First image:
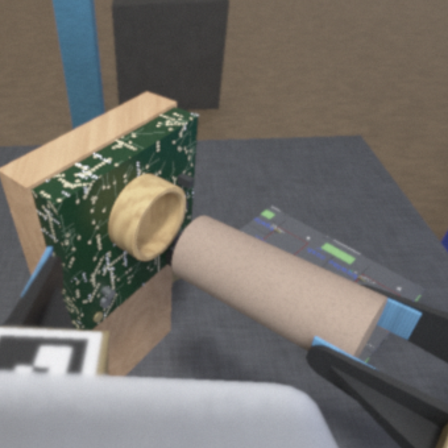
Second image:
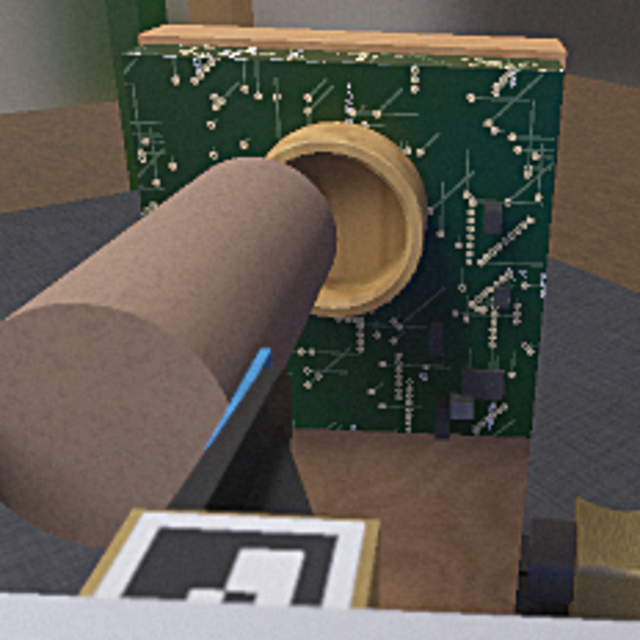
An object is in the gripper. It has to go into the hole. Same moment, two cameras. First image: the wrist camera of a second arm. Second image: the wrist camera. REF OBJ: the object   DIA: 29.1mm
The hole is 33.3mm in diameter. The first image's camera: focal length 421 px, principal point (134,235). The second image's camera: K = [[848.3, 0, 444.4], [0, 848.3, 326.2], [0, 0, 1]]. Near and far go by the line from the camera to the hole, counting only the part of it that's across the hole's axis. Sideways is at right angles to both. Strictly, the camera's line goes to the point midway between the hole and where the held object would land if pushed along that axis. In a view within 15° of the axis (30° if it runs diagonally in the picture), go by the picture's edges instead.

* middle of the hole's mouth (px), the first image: (161,224)
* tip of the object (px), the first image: (193,246)
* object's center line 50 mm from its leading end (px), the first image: (302,302)
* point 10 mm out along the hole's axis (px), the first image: (177,233)
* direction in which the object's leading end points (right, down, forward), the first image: [-0.73, -0.40, 0.56]
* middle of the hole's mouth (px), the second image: (329,233)
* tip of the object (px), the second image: (258,236)
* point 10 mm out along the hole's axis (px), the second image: (322,250)
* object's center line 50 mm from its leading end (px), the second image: (169,345)
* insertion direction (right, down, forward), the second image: [0.02, -0.44, 0.90]
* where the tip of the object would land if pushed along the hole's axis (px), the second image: (285,193)
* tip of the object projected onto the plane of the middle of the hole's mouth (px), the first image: (148,221)
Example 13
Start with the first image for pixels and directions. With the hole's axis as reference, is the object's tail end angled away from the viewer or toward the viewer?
toward
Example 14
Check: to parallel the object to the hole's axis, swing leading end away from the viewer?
no
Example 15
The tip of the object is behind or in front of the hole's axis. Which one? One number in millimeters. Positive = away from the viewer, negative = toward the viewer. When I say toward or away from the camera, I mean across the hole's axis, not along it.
-12
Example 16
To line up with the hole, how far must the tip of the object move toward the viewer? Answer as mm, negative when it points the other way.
-12
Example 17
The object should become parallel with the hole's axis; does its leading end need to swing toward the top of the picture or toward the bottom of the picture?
up
